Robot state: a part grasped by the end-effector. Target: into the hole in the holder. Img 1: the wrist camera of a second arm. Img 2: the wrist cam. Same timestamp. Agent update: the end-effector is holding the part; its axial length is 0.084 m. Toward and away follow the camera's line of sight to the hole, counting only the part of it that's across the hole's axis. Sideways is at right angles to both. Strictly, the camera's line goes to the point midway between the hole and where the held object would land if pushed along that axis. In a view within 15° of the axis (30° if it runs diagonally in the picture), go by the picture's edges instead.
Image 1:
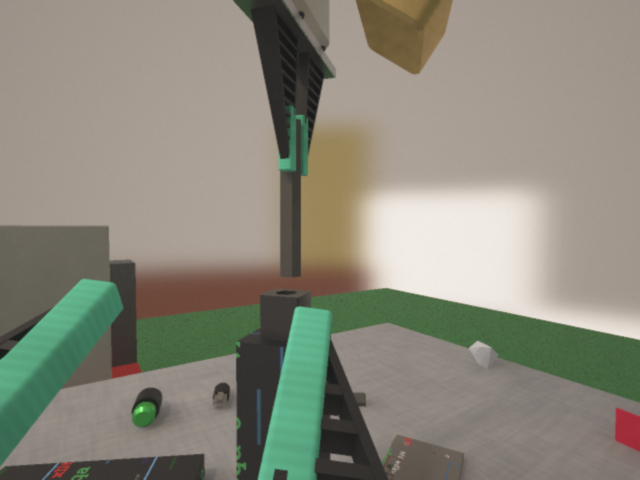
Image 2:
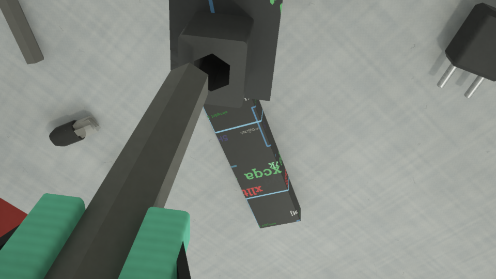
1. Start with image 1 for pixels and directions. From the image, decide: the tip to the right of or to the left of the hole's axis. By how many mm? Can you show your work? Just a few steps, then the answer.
Tip at (290, 276), hole at (286, 292)
Gap along the axis ≈ 8.3 mm
Pushed straight in, it lands at (290, 291)
Its miss has a component of 3.9 px to the right
Scale that way ≈ 1.84 px/mm
Offset = 3.9 / 1.84 = 2.1 mm
Answer: 2.1 mm right
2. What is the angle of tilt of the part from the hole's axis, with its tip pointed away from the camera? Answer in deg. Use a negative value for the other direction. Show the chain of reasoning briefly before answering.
If it were straight, the part would be seen about 82° from end-on
It's seen about 82° from end-on
Its tail end leans 82 - 82 = 0°
Answer: 0
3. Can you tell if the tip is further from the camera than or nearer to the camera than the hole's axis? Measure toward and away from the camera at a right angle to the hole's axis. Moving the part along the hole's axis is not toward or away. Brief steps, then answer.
Image 1: tip at (290, 276), hole at (286, 292)
Image 2: tip at (189, 82), hole at (211, 72)
Let g be the gap along the axis, d the offset away from image 1's camera, and s the offset to the right in image 1
s ≈ 2.1 mm
In image 1 it looks 9.0 mm out along the axis: 0.98 g + 0.18 d = 9.0
In image 2 it looks -4.7 mm across the axis (right is positive): -0.75 d - 0.66 s = -4.7
Solving: g = 8.4 mm, d = 4.4 mm
Answer: Further
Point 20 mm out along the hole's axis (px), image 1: (286, 255)
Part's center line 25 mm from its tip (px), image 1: (290, 230)
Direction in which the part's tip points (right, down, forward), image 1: [0.00, 1.00, 0.04]
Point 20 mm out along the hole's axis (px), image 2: (198, 104)
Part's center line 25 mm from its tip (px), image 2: (166, 129)
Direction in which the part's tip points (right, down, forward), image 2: [0.10, -0.55, 0.83]
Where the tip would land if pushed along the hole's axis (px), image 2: (195, 70)
